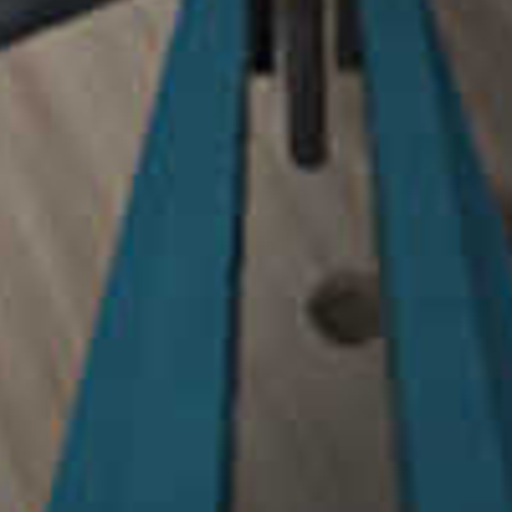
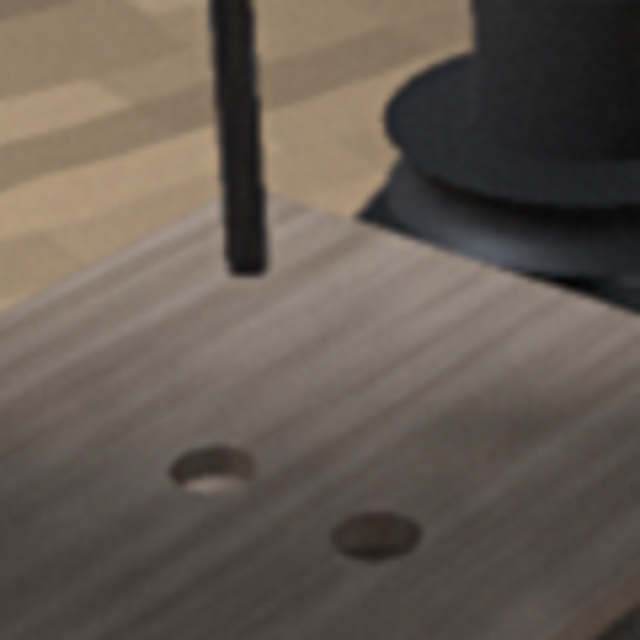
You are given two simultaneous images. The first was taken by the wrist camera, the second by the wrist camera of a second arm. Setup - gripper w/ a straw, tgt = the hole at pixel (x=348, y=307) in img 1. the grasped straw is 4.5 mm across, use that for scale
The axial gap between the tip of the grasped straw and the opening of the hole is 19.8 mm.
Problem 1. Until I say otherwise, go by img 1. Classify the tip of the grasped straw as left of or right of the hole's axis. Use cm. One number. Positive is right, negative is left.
-0.44
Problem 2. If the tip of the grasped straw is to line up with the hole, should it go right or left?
right
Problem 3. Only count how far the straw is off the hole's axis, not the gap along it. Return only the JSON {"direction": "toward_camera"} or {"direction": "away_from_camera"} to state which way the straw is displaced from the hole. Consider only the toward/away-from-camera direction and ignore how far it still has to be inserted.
{"direction": "away_from_camera"}
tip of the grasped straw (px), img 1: [307, 153]
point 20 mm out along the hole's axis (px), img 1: [348, 206]
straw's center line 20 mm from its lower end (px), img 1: [305, 38]
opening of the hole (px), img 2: [213, 468]
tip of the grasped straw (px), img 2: [248, 268]
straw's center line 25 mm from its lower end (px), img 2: [233, 38]
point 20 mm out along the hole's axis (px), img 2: [201, 297]
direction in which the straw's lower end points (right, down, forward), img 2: [0.03, 0.85, 0.52]
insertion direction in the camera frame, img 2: [0.03, 0.85, 0.52]
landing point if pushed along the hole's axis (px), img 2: [259, 435]
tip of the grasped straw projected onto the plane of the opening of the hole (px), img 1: [310, 253]
